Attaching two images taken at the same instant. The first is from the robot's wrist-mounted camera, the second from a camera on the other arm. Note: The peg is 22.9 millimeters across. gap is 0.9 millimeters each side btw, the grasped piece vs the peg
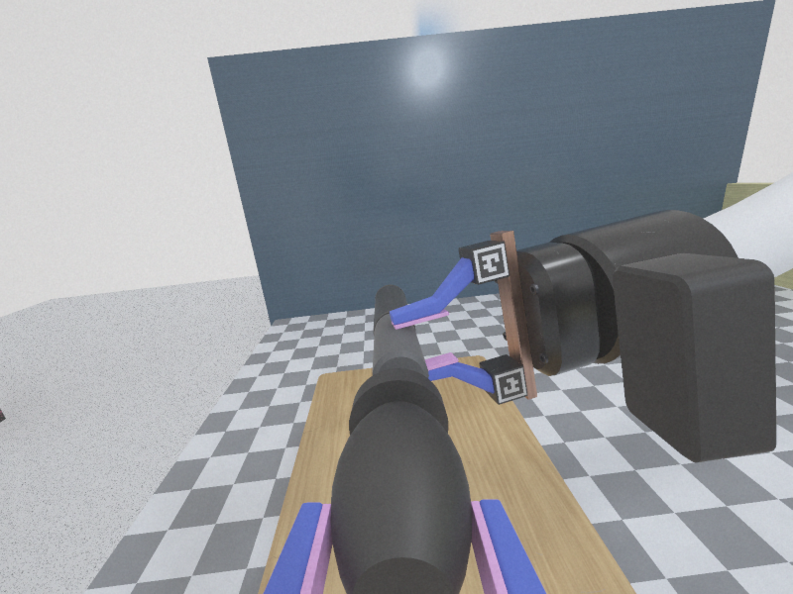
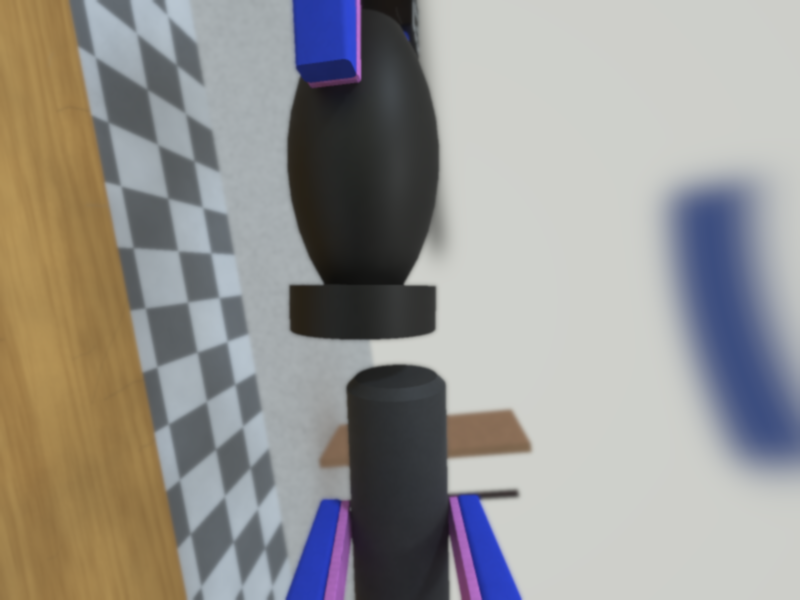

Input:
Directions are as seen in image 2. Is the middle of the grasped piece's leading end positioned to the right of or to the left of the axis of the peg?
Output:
left
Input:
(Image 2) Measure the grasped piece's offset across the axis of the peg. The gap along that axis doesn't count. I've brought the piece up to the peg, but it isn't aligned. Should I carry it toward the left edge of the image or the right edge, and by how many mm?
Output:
The right edge, 7.1 mm
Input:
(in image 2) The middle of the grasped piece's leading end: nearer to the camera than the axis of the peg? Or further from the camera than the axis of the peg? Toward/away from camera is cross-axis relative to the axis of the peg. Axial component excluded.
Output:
further
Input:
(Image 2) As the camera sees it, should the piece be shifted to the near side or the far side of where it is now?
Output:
the near side
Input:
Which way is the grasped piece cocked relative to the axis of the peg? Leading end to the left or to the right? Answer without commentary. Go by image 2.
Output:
left
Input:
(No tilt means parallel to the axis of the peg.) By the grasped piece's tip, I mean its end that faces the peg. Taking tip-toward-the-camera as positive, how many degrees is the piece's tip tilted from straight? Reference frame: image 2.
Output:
2 degrees
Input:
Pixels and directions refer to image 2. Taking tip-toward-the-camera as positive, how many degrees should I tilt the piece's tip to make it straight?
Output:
-2 degrees
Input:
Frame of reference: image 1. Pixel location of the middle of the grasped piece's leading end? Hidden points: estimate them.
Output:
(398, 411)
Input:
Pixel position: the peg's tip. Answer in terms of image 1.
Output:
(400, 379)
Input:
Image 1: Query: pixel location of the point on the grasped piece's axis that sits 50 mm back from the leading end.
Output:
(401, 525)
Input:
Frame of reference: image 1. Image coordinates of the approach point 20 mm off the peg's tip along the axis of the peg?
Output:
(404, 405)
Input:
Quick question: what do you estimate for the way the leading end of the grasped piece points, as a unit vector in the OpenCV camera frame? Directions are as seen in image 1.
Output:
[0.01, -0.18, 0.98]
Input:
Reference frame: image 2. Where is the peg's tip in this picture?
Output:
(395, 374)
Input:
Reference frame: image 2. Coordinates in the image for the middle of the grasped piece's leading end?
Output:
(364, 328)
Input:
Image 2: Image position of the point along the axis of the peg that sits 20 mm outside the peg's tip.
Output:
(393, 287)
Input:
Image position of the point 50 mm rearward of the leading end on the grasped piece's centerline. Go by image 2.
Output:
(364, 112)
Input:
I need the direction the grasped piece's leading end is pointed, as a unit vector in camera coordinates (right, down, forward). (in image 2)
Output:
[-0.01, 1.00, 0.04]
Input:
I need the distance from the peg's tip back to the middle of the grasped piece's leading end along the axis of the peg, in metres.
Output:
0.0104 m
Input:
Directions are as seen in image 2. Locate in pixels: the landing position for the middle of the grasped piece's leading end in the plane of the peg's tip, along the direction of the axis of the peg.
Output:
(365, 371)
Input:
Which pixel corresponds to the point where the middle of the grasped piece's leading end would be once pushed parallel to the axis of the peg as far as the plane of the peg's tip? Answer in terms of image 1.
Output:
(396, 397)
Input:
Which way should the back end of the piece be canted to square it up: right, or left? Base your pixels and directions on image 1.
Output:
It should be canted right.
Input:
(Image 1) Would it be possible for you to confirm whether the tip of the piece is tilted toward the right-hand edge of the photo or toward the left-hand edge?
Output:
It is tilted toward the right-hand edge.
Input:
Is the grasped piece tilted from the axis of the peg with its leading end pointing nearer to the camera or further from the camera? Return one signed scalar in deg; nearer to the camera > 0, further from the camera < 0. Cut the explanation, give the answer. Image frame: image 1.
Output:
-2
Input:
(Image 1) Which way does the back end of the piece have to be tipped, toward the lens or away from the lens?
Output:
Away from the lens
